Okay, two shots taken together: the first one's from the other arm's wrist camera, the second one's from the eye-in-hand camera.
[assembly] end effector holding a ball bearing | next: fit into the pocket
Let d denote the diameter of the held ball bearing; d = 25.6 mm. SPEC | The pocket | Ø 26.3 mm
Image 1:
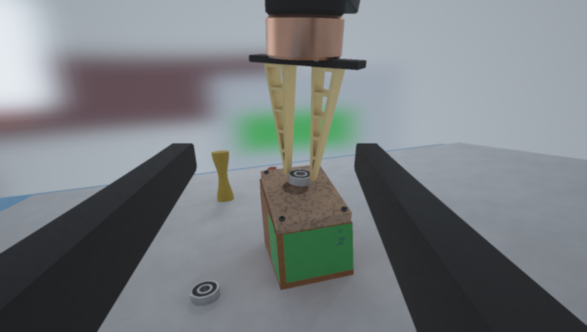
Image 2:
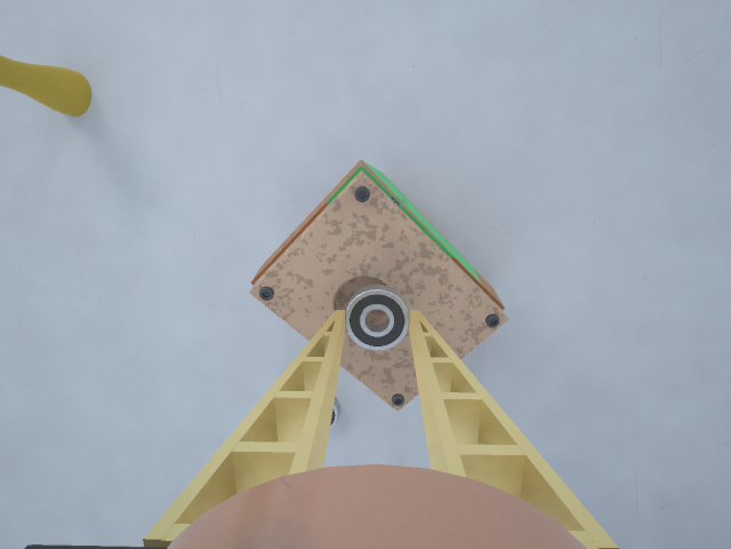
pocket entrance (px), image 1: (295, 186)
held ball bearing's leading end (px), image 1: (300, 180)
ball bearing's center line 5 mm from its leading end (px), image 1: (300, 176)
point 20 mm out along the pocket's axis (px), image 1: (295, 170)
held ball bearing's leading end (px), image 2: (377, 314)
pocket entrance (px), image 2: (364, 305)
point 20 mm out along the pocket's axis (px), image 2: (365, 328)
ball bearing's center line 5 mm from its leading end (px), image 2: (377, 318)
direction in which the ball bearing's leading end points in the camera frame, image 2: [0.05, -0.23, 0.97]
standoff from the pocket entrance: 9.1 mm
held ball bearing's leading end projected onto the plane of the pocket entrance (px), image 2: (376, 304)
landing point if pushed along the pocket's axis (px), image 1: (300, 188)
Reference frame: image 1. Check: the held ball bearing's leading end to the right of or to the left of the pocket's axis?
right
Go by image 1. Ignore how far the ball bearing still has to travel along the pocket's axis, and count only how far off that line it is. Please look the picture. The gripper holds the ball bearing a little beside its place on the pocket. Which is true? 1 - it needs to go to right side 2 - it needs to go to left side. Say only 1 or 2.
2
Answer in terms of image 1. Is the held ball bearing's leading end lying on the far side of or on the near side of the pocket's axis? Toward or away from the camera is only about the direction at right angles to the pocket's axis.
near side
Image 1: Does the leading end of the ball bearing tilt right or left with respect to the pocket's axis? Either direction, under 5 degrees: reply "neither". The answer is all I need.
neither
